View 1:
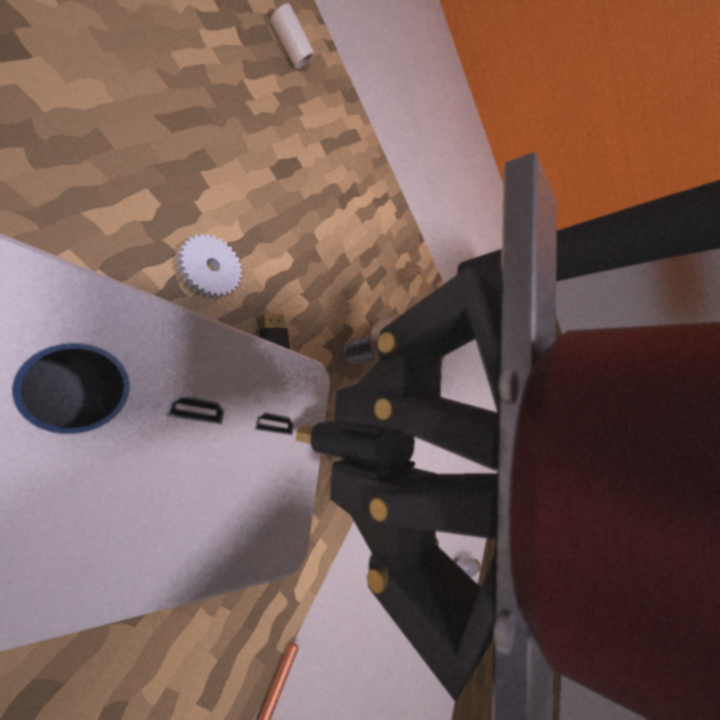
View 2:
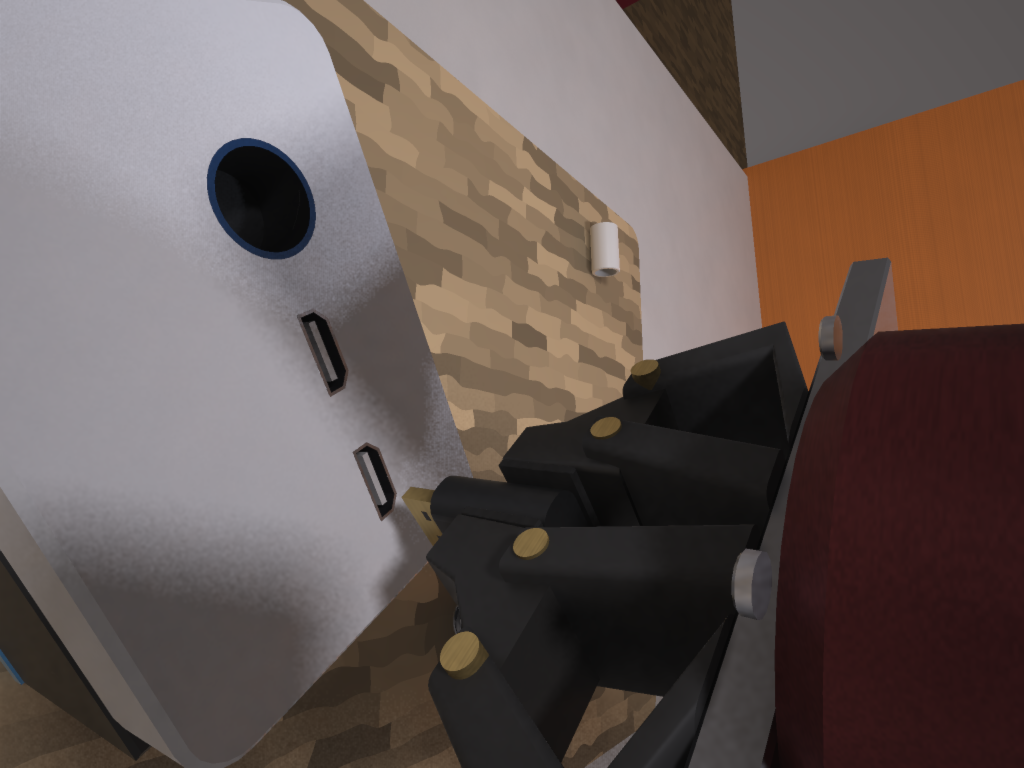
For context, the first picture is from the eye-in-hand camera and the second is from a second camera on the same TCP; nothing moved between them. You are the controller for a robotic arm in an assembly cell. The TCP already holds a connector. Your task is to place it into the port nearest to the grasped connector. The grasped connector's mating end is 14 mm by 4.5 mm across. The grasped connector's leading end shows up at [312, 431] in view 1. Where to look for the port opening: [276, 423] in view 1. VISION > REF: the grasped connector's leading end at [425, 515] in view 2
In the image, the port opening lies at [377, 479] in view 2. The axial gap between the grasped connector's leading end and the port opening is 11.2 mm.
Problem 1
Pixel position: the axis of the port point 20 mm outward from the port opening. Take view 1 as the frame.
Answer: [318, 424]
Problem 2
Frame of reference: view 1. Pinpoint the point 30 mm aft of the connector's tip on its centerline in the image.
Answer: [387, 446]
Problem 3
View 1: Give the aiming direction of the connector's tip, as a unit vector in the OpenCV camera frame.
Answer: [-0.77, 0.01, 0.64]
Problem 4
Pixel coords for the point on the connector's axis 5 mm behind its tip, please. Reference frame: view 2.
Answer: [444, 519]
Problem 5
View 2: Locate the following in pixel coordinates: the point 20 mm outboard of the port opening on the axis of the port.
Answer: [456, 484]
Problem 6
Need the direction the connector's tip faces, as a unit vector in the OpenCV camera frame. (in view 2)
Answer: [-0.77, 0.01, 0.64]
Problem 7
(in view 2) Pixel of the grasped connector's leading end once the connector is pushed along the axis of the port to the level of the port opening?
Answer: [383, 511]
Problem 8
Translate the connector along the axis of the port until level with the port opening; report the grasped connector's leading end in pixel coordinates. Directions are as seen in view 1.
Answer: [290, 430]
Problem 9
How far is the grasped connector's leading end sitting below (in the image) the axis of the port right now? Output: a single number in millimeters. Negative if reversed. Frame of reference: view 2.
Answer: +6.0
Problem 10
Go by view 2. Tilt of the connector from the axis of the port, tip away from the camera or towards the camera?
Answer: away
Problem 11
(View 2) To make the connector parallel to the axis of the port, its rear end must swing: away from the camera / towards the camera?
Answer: away
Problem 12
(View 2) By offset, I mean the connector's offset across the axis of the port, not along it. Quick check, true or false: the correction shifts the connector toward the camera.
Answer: True
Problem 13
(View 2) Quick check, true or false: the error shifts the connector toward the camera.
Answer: False
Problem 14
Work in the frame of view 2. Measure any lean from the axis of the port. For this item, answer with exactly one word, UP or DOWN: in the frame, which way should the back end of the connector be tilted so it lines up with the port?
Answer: UP
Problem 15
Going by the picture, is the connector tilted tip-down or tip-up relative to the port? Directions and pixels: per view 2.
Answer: tip-up
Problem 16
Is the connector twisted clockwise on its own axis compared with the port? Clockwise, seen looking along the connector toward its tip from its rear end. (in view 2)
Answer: no
